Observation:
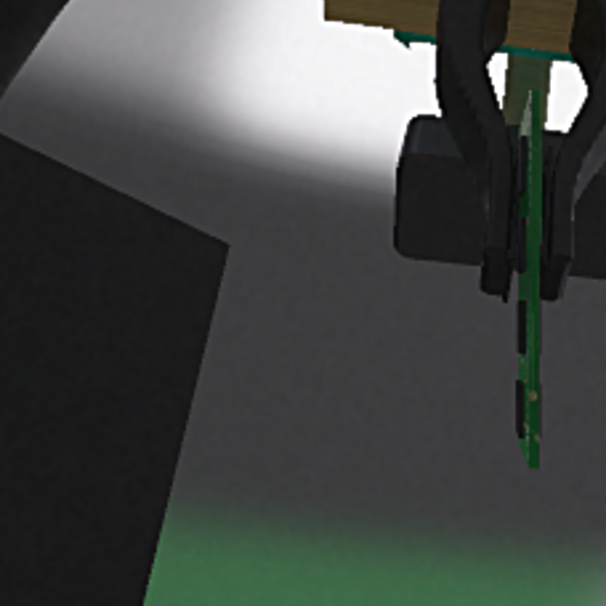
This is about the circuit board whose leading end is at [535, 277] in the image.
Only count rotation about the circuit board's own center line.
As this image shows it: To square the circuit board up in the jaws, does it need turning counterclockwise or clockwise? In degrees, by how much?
6 deg clockwise
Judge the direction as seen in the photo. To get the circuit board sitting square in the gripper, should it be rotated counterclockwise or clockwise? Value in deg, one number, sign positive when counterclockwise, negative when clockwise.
-6
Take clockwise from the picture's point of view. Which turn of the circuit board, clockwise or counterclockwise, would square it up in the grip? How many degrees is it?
6 deg clockwise
